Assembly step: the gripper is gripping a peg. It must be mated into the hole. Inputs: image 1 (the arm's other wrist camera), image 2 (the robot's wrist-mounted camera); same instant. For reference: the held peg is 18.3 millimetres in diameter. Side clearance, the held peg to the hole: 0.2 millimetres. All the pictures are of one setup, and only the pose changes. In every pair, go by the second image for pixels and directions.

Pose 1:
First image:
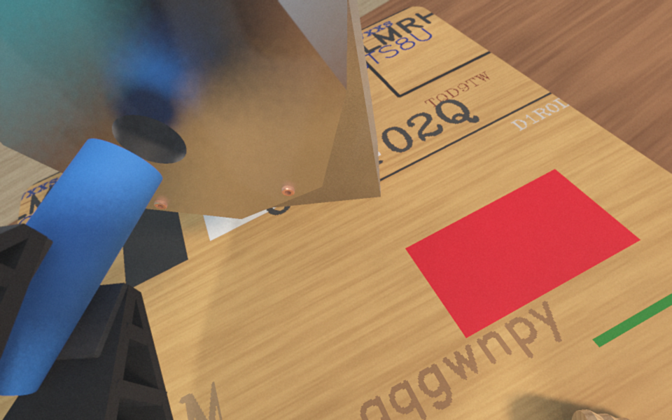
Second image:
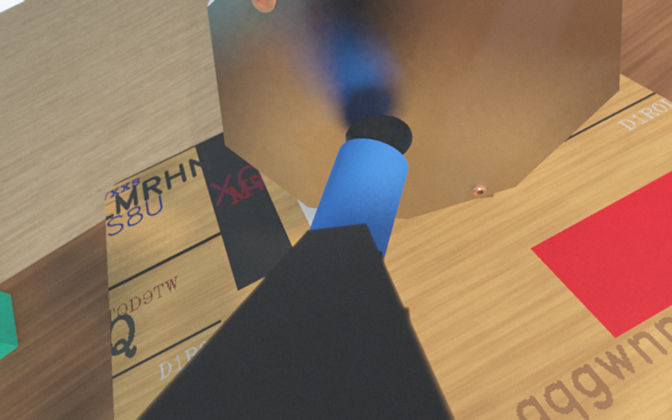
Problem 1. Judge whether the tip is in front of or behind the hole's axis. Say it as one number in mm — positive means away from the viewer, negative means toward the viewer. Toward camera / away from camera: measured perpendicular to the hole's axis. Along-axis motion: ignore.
-2.6
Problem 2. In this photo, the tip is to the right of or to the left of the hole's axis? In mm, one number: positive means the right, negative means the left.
-1.7
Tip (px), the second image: x=372, y=162

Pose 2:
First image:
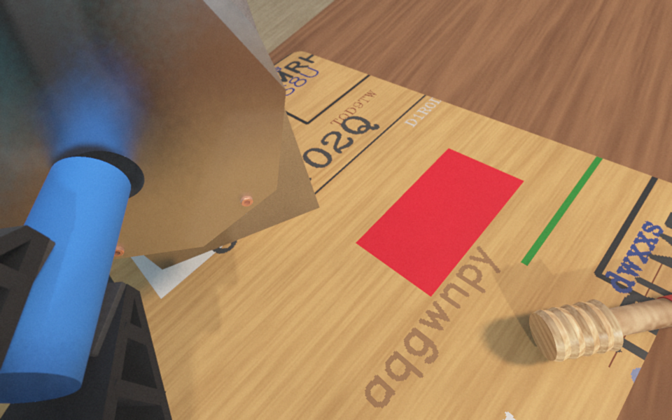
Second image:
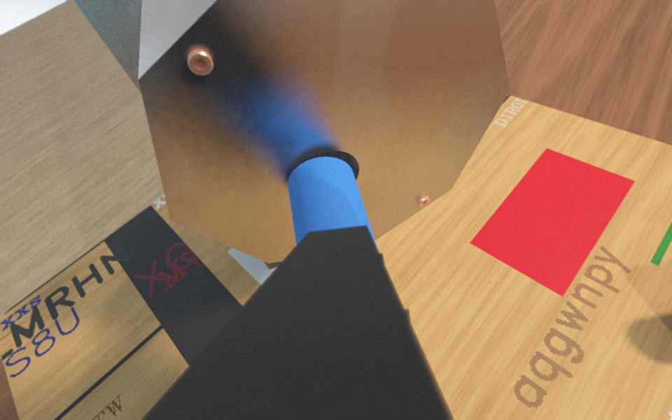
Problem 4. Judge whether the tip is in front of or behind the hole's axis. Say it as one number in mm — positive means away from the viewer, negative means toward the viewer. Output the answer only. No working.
-1.9
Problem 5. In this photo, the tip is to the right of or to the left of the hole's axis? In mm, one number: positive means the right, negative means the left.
-2.4
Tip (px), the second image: x=321, y=182

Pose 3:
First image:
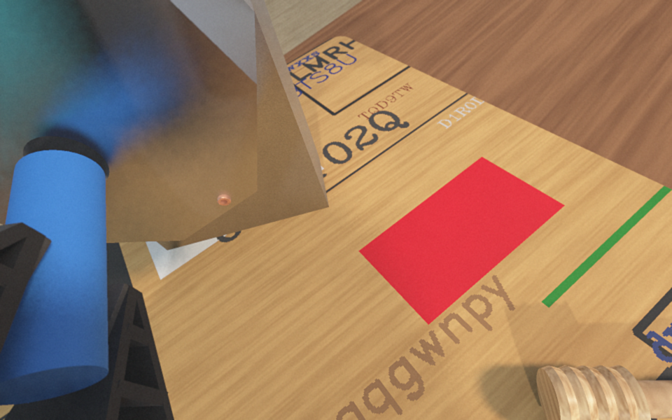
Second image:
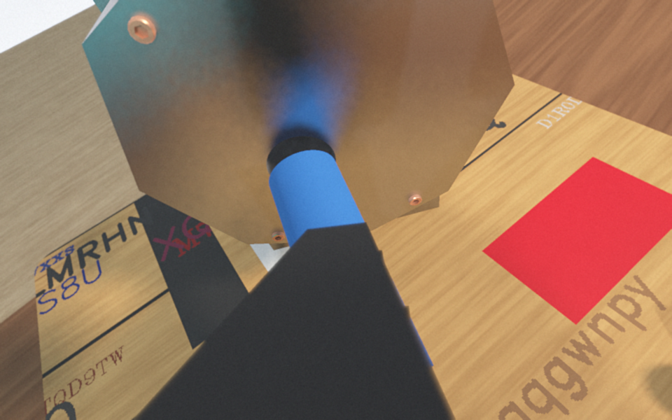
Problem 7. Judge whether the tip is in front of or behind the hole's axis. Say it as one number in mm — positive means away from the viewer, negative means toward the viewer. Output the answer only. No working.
0.0
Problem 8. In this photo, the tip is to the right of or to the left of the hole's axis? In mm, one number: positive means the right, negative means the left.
0.0
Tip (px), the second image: x=303, y=175

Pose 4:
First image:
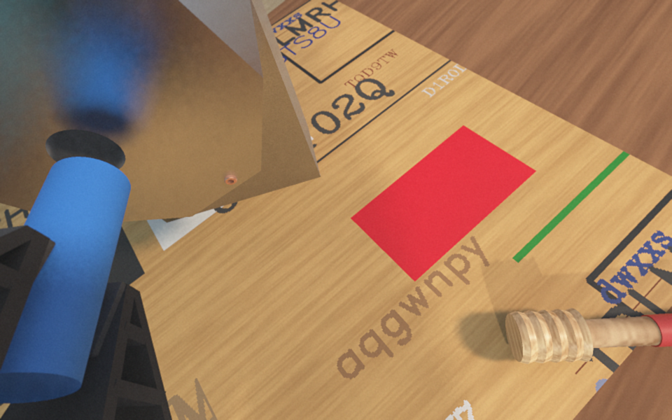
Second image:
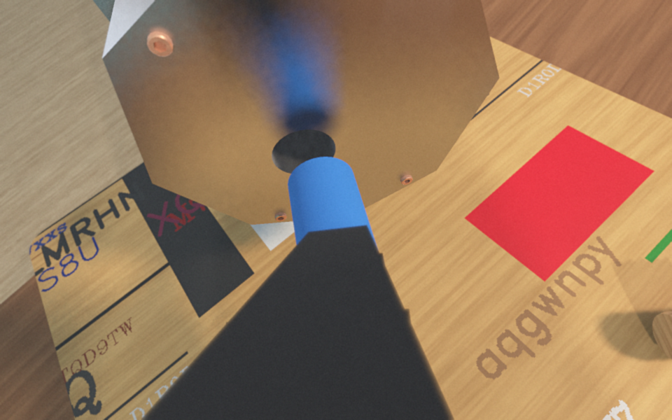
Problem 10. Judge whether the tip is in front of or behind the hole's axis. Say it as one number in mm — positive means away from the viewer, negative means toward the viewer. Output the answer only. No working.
0.4
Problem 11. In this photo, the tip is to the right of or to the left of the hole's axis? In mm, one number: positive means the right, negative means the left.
2.8
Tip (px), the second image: x=321, y=182

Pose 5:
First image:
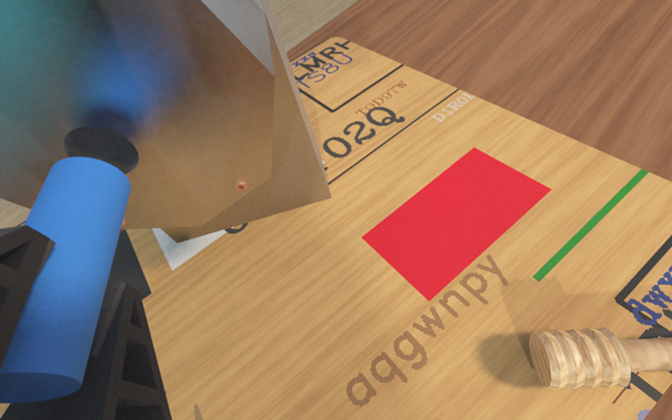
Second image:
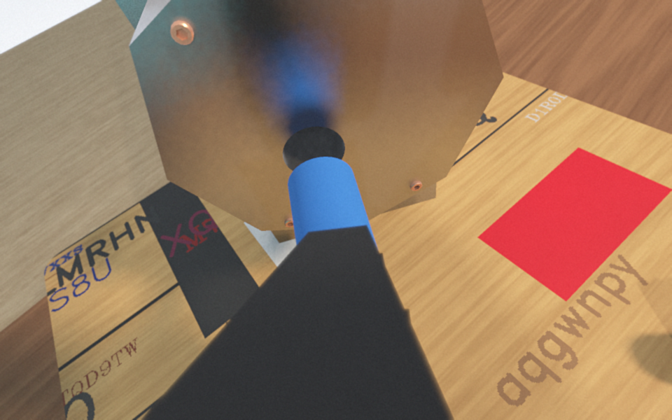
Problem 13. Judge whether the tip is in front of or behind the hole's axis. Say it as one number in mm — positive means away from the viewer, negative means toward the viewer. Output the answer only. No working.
0.0
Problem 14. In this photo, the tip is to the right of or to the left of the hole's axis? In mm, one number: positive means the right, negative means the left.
0.0
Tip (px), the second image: x=321, y=182

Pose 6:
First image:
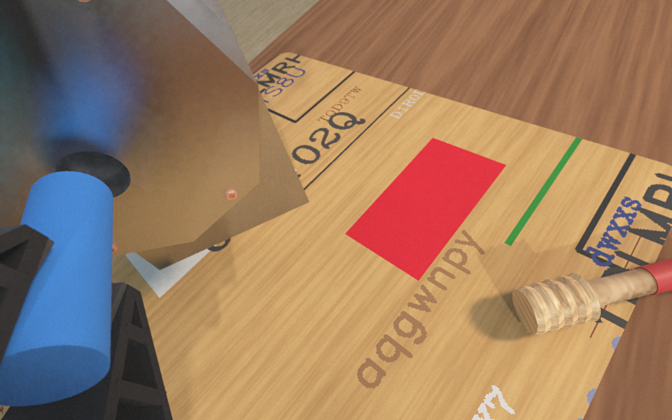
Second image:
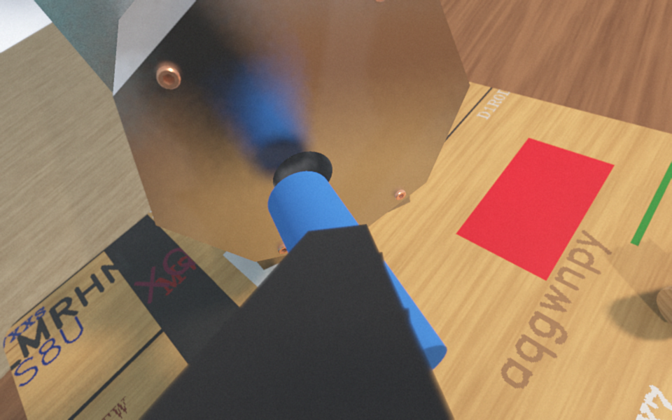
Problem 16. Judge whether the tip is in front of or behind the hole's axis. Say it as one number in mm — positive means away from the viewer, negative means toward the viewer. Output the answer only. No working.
-2.0
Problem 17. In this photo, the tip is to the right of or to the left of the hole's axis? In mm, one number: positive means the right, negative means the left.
-3.6
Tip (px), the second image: x=299, y=199
